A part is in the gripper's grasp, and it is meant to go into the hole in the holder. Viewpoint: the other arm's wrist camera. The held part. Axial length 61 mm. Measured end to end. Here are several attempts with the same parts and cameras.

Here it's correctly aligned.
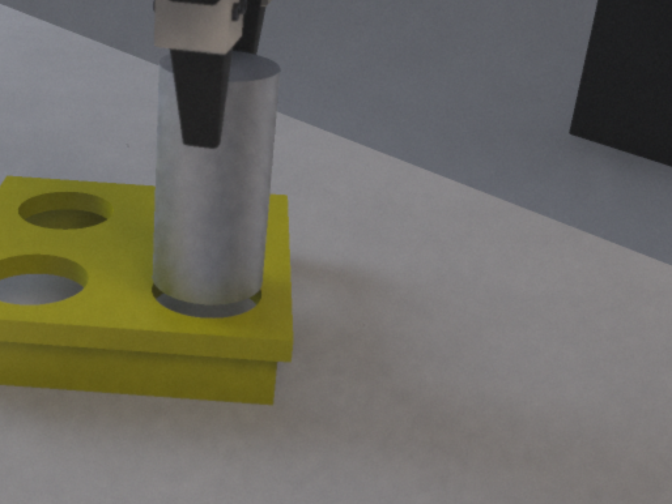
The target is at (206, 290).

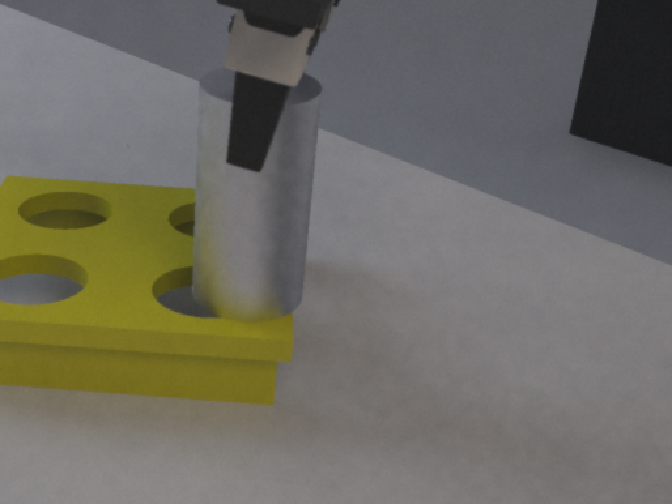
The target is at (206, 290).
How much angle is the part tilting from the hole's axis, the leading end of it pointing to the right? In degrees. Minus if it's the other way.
+1
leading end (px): (247, 291)
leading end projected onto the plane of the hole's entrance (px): (247, 295)

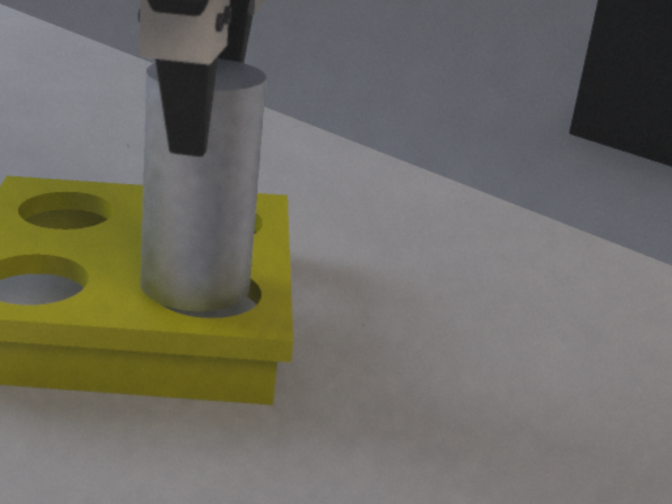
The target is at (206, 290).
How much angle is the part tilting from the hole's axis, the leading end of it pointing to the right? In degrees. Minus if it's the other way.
0
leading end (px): (195, 284)
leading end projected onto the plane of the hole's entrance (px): (194, 288)

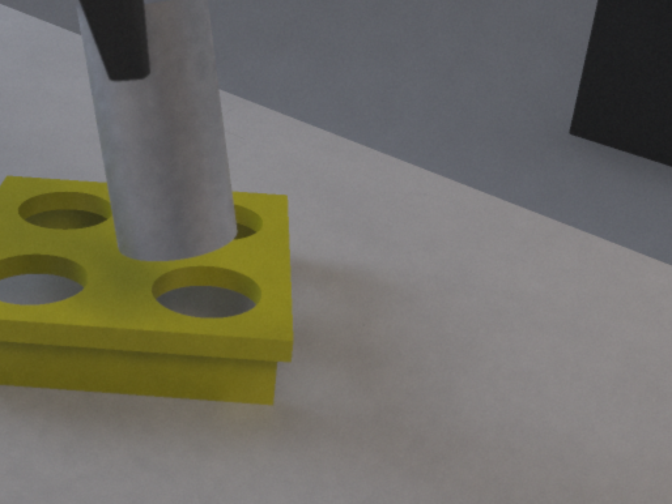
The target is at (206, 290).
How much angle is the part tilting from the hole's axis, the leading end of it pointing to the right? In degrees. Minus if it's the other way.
+10
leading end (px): (177, 238)
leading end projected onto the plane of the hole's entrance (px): (174, 317)

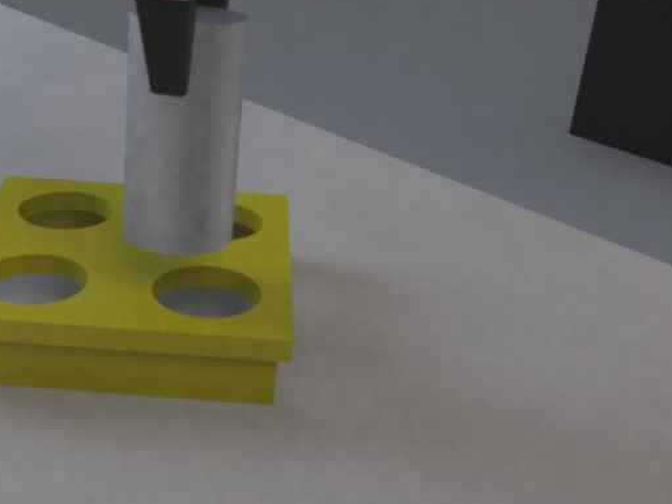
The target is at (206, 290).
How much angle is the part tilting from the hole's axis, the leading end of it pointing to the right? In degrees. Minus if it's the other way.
-1
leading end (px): (177, 234)
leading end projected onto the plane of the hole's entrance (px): (175, 280)

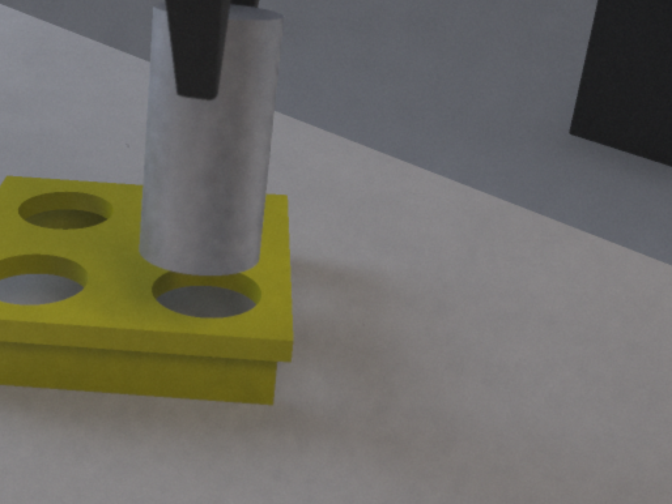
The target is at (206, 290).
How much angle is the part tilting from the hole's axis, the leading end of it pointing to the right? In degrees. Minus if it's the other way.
-1
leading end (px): (199, 252)
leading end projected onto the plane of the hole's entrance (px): (195, 323)

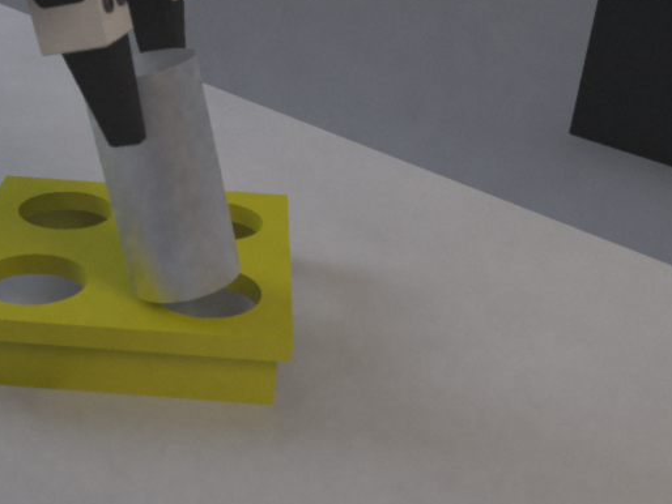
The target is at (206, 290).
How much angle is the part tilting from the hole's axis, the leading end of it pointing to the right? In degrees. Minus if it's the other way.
+15
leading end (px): (186, 277)
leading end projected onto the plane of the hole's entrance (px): (186, 290)

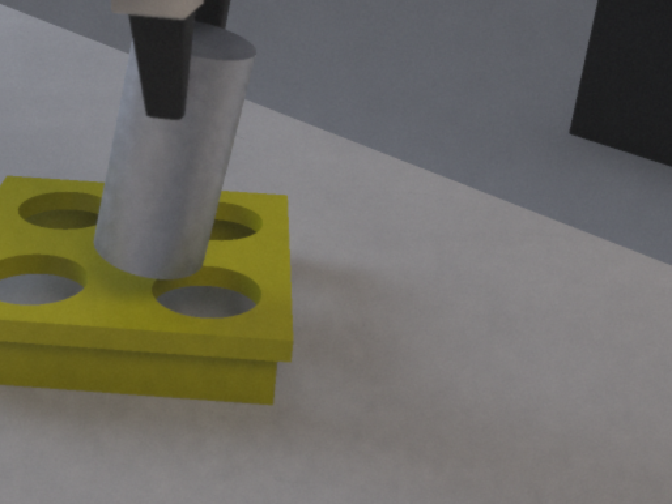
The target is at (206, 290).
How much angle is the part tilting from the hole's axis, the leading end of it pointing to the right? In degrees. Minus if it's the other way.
-10
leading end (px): (149, 249)
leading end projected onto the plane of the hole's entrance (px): (148, 288)
